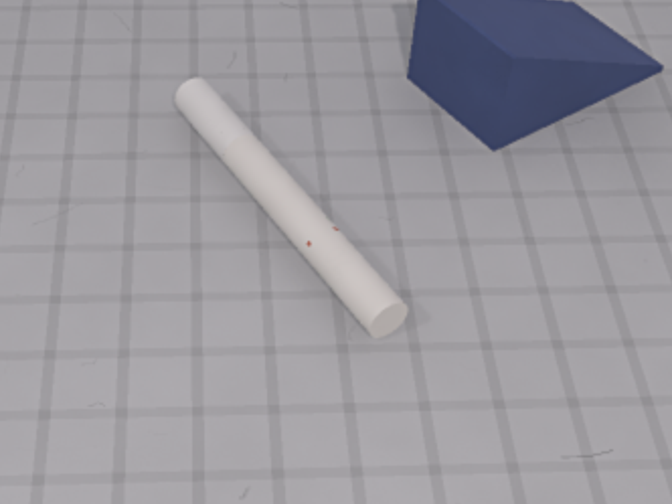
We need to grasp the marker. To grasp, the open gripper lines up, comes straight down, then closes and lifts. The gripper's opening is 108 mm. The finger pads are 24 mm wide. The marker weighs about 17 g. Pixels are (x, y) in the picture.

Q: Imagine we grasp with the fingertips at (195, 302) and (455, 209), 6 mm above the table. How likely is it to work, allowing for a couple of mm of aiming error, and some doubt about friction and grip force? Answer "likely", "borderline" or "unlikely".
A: likely
